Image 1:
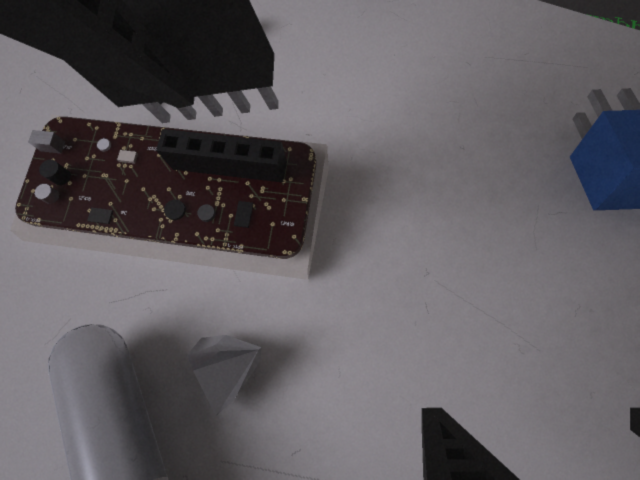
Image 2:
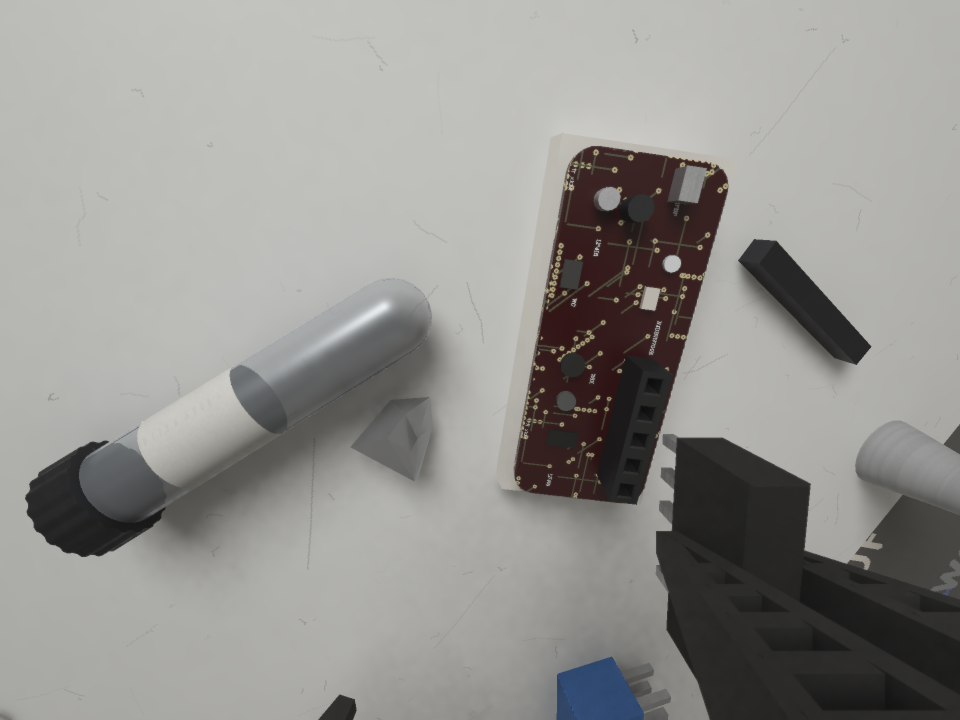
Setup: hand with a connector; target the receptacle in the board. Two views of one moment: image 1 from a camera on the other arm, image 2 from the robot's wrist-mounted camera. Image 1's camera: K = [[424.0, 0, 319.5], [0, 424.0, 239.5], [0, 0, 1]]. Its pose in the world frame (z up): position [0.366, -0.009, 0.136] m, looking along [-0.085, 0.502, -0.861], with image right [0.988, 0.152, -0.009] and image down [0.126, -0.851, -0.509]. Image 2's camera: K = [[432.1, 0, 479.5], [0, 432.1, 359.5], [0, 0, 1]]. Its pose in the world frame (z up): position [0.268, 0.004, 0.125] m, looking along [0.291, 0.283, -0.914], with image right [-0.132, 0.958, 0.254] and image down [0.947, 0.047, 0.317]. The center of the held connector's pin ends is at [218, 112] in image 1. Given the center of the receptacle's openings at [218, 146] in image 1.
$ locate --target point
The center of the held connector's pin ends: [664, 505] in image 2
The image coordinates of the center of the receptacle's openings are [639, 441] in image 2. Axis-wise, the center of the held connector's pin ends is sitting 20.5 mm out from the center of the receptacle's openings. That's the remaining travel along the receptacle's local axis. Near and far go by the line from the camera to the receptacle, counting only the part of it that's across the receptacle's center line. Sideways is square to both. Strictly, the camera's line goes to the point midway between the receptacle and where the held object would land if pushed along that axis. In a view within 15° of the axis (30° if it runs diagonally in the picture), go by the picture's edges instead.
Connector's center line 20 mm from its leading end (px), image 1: [179, 63]
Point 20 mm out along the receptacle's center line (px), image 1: [198, 111]
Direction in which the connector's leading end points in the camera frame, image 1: [0.22, 0.28, 0.93]
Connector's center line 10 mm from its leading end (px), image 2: [685, 527]
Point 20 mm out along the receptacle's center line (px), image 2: [670, 482]
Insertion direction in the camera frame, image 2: [0.00, -0.29, 0.96]
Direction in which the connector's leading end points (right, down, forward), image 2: [-0.01, -0.12, 0.99]
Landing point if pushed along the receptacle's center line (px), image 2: [634, 460]
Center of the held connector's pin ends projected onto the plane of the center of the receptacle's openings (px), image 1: [236, 148]
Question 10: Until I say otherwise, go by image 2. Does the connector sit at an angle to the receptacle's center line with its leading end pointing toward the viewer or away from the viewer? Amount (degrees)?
8° away
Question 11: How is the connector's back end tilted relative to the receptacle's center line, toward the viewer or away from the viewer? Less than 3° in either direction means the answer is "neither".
Toward
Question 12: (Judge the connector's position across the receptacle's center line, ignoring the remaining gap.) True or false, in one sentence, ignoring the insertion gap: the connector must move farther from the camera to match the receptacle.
False, it must not move farther from the camera.
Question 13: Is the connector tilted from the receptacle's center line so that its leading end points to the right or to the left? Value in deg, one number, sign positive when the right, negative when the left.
-7
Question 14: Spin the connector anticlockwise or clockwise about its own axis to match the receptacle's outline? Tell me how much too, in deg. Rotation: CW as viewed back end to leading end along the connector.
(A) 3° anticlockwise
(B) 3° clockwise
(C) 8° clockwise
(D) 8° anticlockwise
C
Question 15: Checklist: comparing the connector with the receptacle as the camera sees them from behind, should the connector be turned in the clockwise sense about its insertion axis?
Yes
